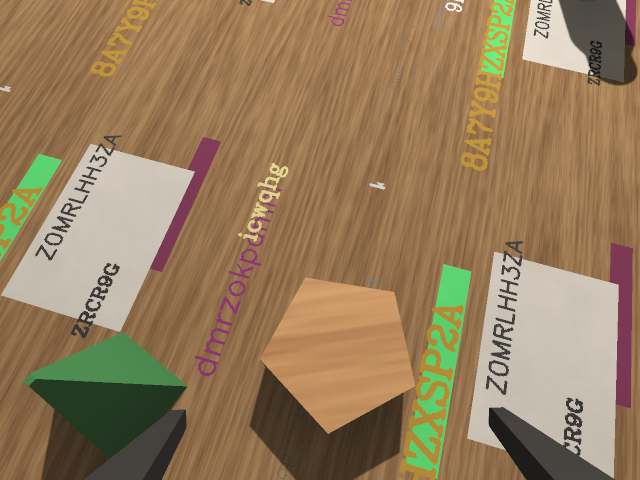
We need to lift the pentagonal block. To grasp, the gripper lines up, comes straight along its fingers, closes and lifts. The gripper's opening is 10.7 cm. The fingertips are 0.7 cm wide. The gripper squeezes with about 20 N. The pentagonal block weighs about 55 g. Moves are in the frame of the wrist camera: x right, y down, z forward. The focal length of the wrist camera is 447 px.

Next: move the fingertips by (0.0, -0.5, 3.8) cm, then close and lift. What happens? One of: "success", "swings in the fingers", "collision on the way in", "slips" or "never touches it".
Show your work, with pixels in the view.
Open fingertips: (211, 372) and (455, 371)
Their height above the table: 3.5 cm
Way in: clear.
Between the pads: nothing. They close 0.7 cm short of it.
Answer: never touches it

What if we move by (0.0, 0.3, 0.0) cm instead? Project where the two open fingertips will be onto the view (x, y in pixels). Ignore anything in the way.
(185, 427) and (488, 424)

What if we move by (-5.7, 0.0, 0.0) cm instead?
(24, 417) and (328, 415)
